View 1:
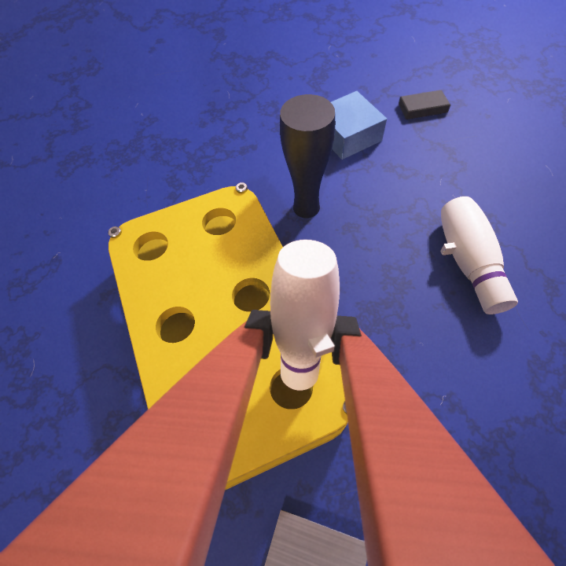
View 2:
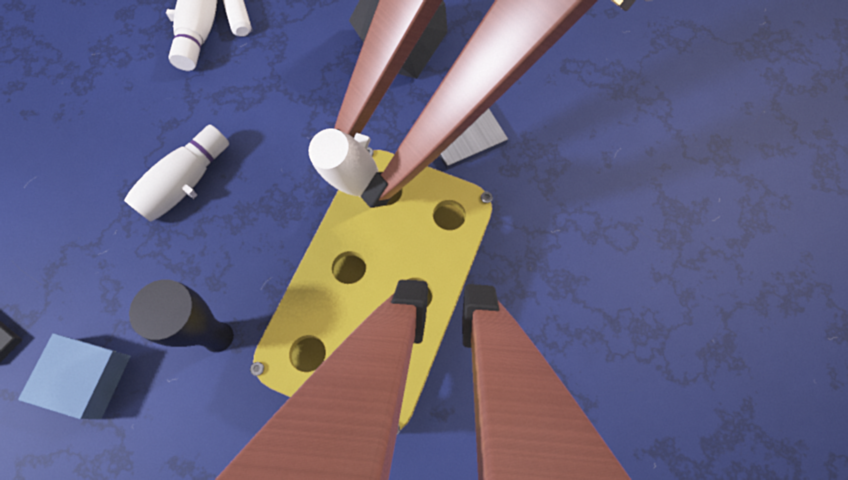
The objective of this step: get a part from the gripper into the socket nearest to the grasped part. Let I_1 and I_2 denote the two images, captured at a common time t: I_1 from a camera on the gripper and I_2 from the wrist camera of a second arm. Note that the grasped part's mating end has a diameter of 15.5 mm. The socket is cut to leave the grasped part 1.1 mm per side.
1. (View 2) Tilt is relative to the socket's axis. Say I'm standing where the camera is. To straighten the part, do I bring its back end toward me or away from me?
Away
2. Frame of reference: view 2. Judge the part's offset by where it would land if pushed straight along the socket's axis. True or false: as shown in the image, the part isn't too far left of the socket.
False
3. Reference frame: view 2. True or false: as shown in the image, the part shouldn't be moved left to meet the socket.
True
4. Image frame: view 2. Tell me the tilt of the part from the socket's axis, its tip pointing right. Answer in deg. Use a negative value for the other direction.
15
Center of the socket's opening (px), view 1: (291, 387)
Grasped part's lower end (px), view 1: (299, 374)
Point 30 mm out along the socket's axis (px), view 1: (288, 364)
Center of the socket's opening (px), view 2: (386, 190)
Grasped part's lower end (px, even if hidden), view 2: (375, 190)
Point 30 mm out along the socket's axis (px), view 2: (383, 163)
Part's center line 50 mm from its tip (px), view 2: (339, 158)
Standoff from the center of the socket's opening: 2 mm
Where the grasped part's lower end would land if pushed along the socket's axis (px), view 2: (375, 192)
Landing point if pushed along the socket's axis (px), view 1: (299, 375)
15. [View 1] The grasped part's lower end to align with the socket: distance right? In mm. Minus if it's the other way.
-3
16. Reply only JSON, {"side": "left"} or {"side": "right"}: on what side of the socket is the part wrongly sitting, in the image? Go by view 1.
{"side": "right"}
